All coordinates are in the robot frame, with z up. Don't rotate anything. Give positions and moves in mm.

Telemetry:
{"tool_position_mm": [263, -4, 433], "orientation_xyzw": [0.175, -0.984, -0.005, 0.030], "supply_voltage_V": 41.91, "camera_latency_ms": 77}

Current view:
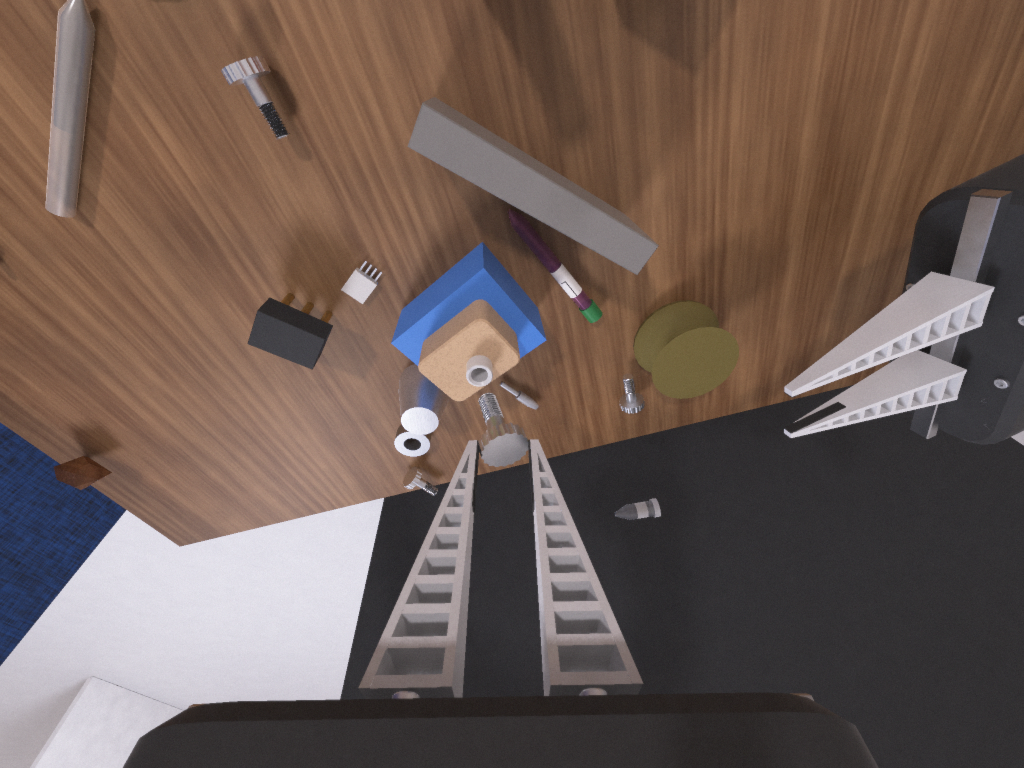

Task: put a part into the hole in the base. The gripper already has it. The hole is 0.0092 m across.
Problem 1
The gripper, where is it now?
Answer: [263, -4, 433]
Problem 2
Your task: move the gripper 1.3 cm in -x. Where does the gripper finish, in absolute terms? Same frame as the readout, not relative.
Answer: [250, -4, 433]
